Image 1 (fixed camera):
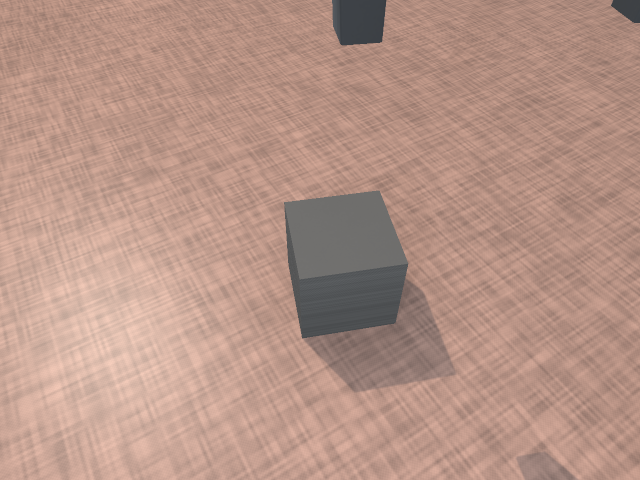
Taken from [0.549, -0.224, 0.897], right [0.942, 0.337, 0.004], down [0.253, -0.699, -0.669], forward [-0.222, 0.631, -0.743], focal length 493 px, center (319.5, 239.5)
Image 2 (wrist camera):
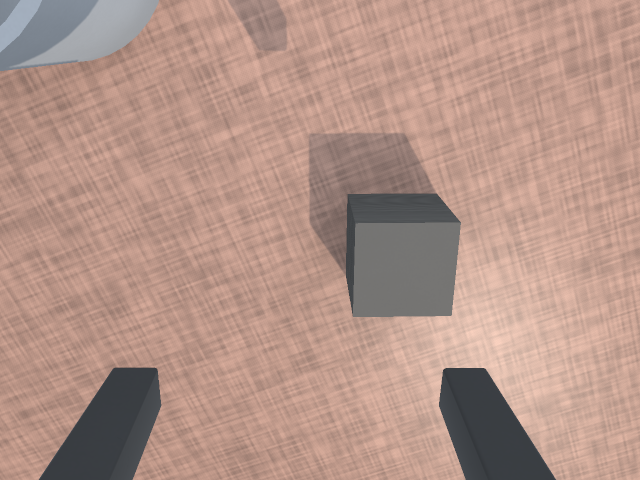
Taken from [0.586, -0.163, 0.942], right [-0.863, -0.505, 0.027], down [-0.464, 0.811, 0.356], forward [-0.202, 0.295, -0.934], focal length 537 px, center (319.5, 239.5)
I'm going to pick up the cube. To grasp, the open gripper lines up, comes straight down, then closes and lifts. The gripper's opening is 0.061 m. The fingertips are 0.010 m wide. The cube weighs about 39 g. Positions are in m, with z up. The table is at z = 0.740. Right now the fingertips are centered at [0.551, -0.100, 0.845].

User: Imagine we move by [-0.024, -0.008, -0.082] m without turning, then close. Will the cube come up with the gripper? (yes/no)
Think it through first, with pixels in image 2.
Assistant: Open fingertips: [286, 259] and [453, 260]
Their height above the table: 0.023 m
Way in: clear.
The fingers overlap it by 0.012 m from their tips.
Width at the pads: 0.035 m
Once gripped, the pads press on it head-on.
Weight: about 39 g
Center of mass: [397, 252], 0.001 m horizontally from the middle of where it's gripped
The pads can hold that.
Answer: yes
